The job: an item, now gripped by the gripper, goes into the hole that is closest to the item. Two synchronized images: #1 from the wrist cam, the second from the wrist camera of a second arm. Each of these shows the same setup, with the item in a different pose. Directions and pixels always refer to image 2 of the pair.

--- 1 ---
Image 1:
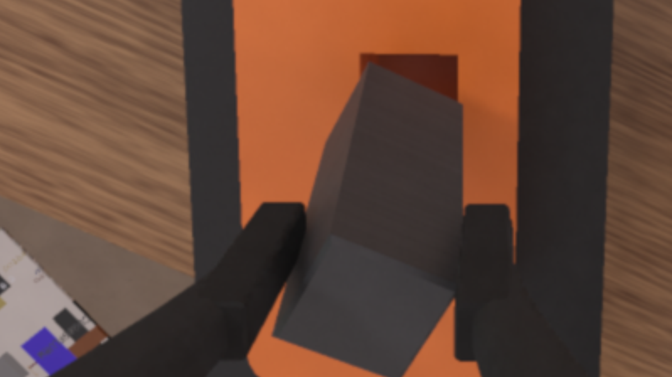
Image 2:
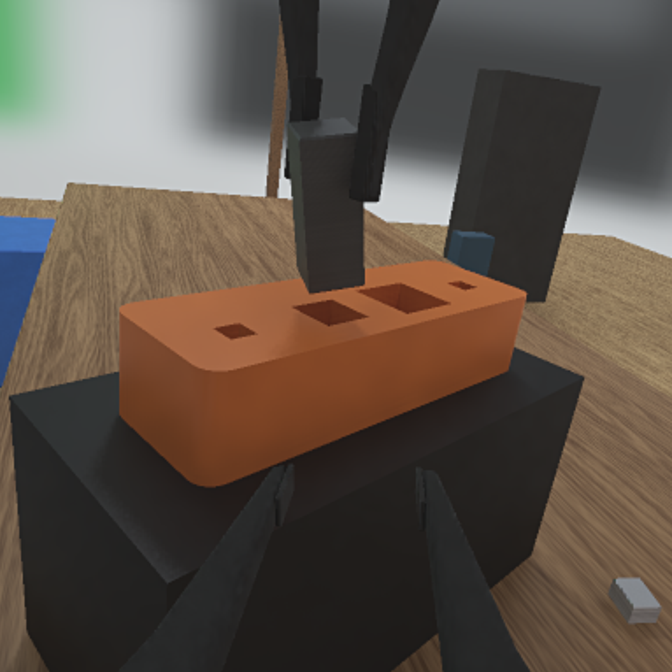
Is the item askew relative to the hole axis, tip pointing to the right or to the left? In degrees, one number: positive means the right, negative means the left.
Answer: 8

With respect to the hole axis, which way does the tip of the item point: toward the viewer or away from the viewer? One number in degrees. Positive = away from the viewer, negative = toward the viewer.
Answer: 12

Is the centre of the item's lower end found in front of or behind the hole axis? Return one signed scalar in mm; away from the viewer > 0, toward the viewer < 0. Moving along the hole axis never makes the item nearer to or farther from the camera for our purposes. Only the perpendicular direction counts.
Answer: 0.7

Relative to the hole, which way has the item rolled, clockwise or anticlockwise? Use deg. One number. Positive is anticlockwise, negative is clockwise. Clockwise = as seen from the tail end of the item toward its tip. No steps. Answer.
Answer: -28

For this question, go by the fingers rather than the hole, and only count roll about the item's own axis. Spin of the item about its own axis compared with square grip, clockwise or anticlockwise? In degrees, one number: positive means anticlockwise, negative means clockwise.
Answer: -28

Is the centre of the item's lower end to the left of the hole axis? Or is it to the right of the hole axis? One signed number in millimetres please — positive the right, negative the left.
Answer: -1.8

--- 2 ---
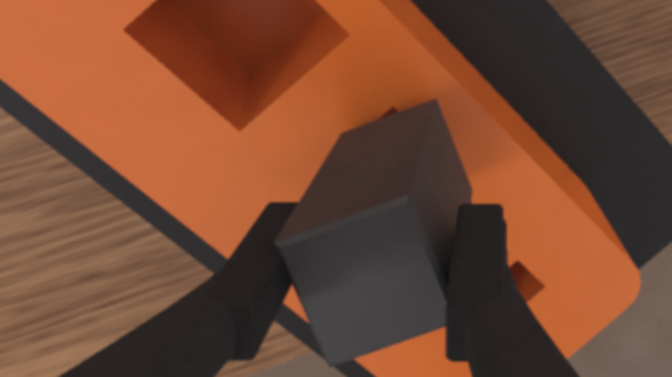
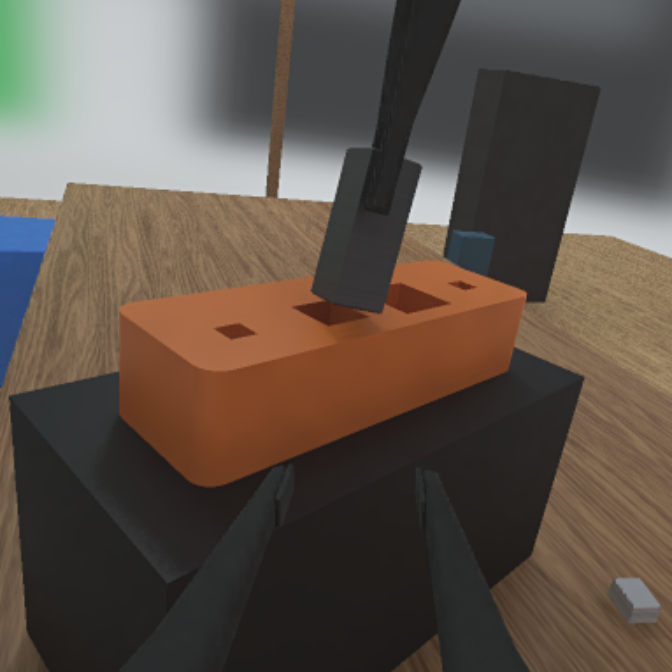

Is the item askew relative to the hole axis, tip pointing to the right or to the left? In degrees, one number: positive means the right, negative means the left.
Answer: -7

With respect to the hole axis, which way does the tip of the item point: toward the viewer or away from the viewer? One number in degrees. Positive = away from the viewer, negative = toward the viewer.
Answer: -12

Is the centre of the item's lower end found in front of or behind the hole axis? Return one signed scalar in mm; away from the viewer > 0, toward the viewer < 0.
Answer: -3.3

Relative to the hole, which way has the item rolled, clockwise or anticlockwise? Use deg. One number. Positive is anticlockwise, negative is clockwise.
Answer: -20

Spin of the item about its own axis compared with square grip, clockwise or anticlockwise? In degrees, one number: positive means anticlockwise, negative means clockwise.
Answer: 21

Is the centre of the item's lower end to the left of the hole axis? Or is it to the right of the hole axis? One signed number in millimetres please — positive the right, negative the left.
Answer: 5.6

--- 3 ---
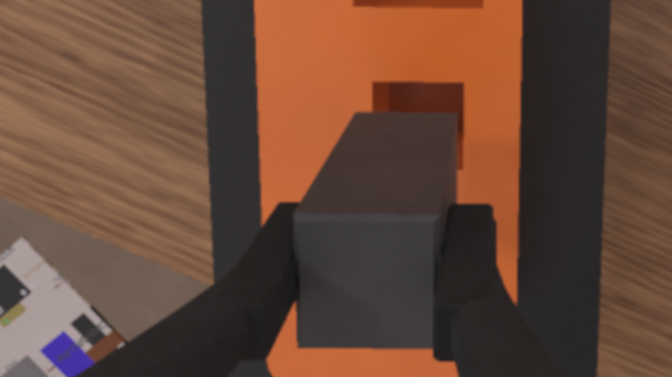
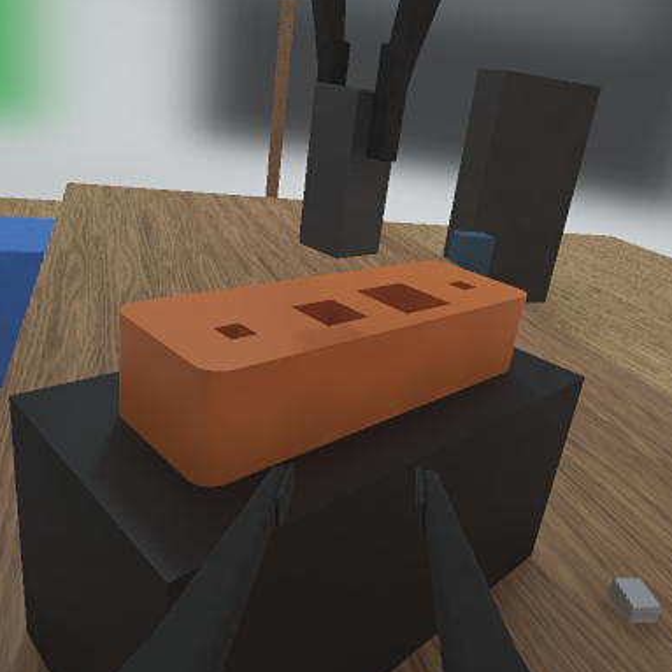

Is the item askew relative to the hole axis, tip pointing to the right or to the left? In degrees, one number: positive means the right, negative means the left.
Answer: 0

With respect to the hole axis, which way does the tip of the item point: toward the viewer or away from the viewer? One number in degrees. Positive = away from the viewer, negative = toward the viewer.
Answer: 0

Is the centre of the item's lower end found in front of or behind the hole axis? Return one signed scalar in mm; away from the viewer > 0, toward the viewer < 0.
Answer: 0.0

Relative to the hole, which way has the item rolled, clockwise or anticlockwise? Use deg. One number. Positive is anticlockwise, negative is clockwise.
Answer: 0

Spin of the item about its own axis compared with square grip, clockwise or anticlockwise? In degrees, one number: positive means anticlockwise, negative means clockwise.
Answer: 0

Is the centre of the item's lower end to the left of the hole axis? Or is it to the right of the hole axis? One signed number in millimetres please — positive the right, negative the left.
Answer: 0.0

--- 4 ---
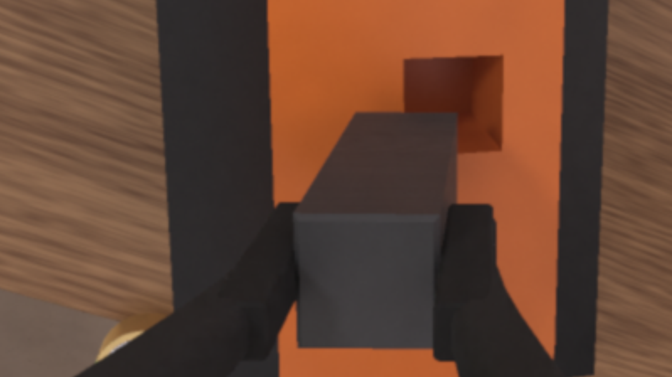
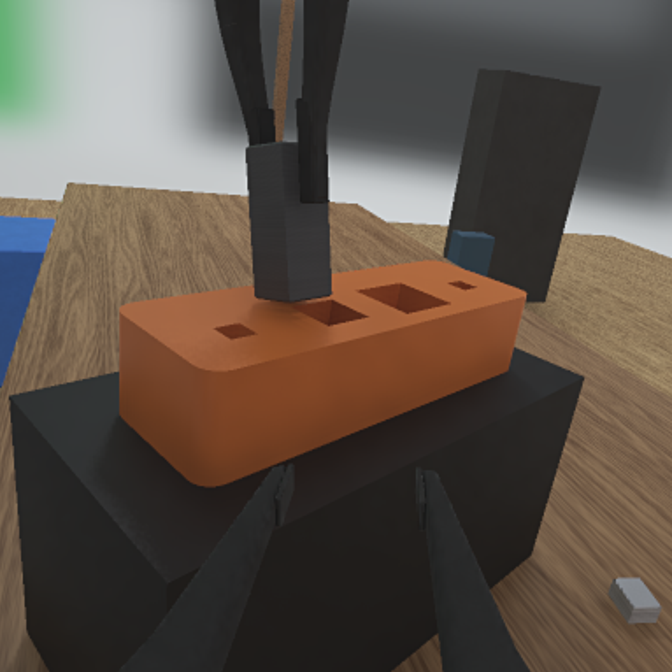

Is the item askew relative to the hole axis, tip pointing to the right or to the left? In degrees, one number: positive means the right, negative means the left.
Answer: 9

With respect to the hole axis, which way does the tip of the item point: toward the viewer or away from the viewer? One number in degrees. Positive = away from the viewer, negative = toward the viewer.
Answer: -11

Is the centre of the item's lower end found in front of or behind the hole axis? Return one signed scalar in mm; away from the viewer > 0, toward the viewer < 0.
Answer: 0.9

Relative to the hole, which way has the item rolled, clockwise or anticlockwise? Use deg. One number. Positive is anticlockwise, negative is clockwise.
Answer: 0

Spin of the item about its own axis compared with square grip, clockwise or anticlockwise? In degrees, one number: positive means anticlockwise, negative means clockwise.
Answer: 0

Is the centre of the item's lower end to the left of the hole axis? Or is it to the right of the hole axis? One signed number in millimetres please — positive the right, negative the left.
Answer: -15.3

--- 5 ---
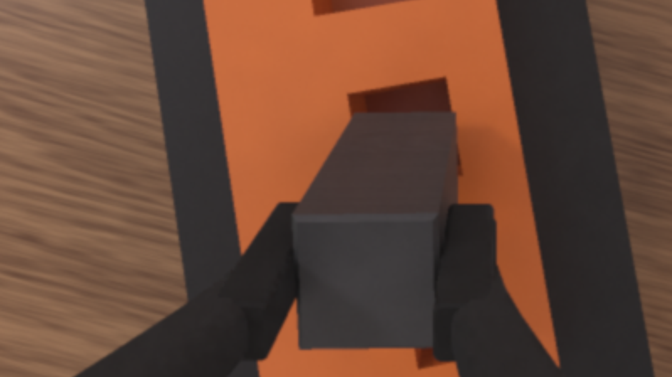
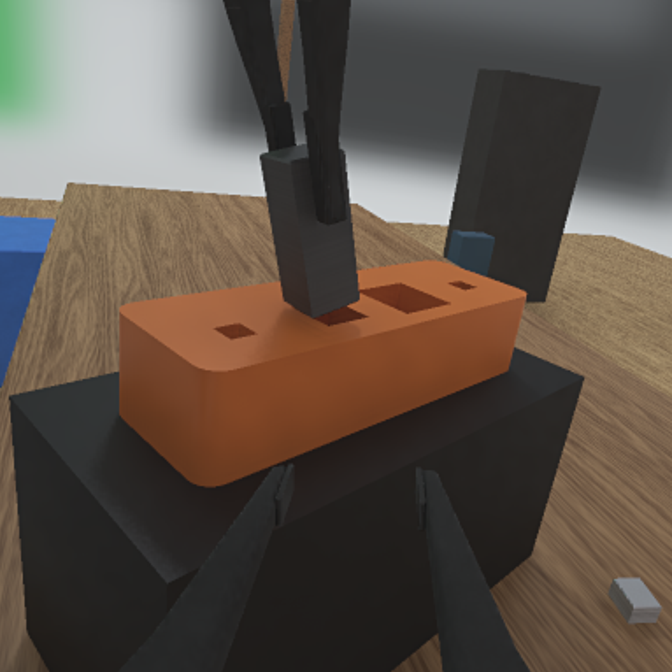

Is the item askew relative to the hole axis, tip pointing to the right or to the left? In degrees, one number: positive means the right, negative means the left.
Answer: 13

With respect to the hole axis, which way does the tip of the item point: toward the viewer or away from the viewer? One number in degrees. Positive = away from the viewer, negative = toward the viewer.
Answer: 7

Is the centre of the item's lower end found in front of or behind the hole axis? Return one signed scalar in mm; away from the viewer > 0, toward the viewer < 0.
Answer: -3.8

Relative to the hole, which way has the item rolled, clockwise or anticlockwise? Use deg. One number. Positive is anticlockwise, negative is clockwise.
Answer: -9

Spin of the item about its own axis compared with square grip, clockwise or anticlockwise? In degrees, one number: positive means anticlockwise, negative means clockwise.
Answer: 1

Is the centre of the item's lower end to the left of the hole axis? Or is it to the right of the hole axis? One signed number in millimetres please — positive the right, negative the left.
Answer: -3.9
